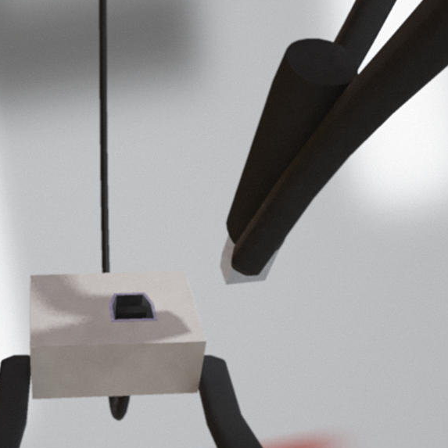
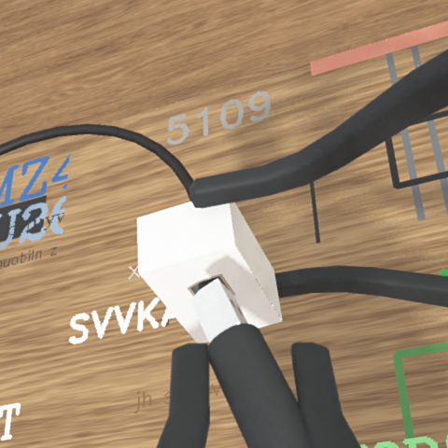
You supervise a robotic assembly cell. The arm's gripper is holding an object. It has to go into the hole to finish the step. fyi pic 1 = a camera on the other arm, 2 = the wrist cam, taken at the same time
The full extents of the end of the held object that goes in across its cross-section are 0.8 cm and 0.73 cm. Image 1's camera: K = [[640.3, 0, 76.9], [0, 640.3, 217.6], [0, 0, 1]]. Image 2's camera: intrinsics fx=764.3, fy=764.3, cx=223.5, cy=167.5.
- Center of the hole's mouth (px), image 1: (131, 306)
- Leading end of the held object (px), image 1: (239, 268)
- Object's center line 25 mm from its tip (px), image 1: (272, 185)
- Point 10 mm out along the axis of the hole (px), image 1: (134, 271)
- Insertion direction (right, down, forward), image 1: [-0.01, 0.83, 0.56]
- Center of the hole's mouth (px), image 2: (210, 289)
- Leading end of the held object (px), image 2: (210, 296)
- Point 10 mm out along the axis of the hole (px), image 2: (213, 326)
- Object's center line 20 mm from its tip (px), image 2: (249, 375)
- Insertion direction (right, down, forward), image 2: [-0.09, -0.73, 0.67]
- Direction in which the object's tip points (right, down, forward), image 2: [-0.37, -0.62, 0.70]
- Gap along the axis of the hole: 15.4 mm
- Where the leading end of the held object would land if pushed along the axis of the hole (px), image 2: (204, 235)
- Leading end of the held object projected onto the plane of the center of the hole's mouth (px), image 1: (228, 324)
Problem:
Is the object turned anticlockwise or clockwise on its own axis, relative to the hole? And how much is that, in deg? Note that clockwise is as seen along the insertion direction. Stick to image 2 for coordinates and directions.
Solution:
4.8 degrees anticlockwise
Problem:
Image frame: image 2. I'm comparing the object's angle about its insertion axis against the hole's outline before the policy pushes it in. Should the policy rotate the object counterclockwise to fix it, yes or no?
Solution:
No.
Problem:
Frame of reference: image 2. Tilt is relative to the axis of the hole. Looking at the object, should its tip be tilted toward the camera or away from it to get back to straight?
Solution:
toward
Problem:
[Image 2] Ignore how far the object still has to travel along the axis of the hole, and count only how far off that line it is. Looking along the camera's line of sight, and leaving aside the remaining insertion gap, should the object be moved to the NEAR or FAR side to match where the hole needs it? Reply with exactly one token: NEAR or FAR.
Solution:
FAR
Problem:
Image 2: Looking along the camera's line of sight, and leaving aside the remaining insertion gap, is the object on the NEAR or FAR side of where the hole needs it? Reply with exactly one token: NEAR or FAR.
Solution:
NEAR
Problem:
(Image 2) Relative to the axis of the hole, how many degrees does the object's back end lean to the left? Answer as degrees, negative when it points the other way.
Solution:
-16.4
